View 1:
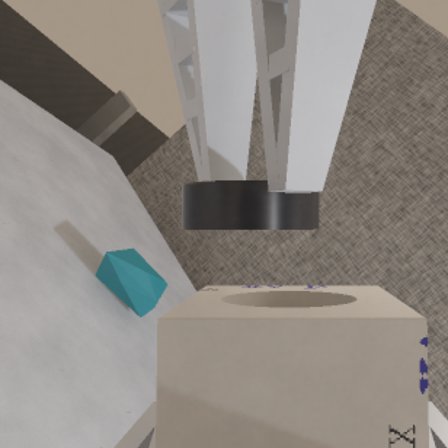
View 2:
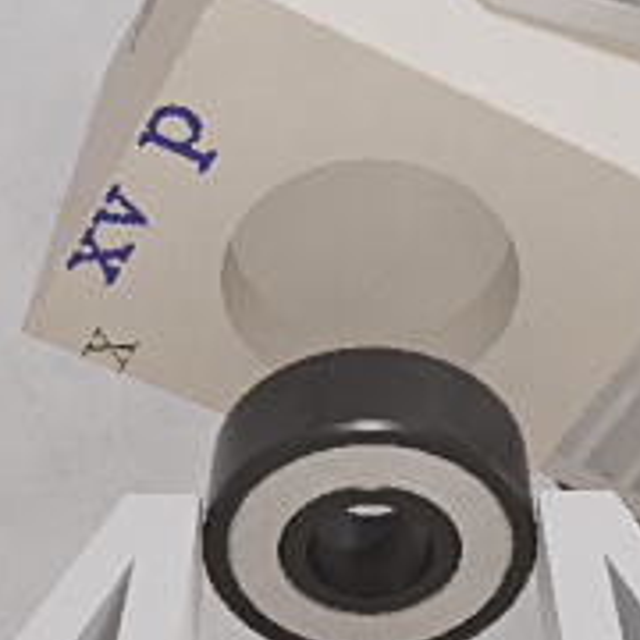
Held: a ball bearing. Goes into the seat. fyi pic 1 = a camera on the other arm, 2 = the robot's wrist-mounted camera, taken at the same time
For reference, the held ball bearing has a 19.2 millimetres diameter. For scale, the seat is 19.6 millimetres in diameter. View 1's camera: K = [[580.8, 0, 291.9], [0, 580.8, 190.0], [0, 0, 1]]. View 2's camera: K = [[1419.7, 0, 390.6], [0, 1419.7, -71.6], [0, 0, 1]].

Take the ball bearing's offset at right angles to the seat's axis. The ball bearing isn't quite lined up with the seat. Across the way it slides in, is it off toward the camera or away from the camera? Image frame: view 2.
away
